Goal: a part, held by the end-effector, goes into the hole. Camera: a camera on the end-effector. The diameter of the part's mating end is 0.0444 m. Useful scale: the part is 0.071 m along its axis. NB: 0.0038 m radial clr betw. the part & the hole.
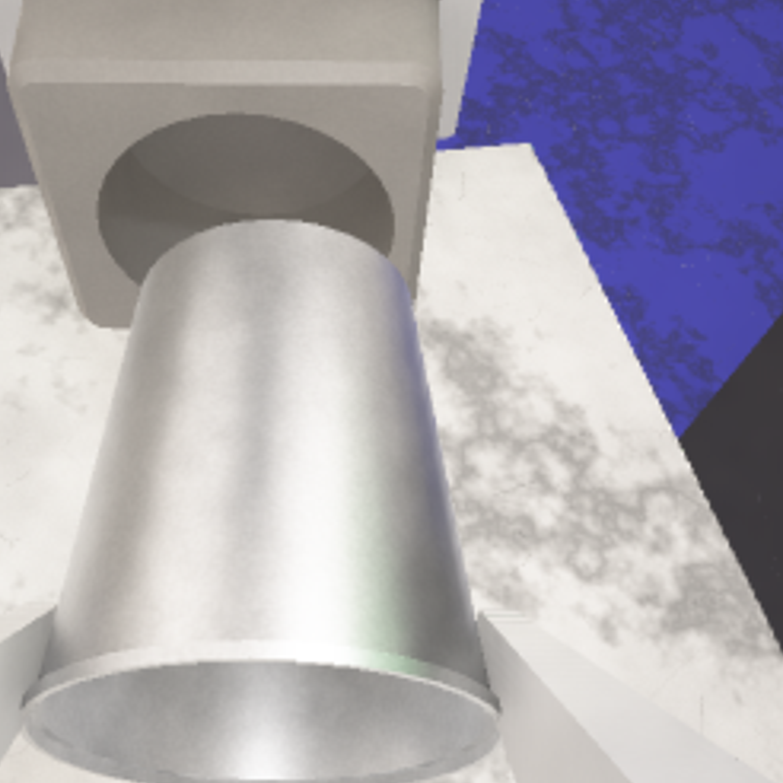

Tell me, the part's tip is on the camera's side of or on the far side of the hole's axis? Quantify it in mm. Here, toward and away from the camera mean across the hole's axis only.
Camera's side, 4.6 mm
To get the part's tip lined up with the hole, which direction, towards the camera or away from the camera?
Away
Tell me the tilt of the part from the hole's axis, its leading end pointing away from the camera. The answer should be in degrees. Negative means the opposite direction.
1
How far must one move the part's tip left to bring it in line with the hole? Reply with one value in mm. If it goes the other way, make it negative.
5.7
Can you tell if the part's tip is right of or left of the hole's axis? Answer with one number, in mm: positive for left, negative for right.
-5.7
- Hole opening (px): [246, 231]
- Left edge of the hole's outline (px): [97, 221]
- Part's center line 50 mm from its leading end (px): [268, 598]
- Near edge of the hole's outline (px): [250, 114]
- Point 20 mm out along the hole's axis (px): [241, 323]
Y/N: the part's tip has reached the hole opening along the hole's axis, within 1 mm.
No
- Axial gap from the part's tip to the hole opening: 21.8 mm
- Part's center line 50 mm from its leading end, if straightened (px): [265, 600]
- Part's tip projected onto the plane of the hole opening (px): [280, 215]
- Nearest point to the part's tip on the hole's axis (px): [241, 332]
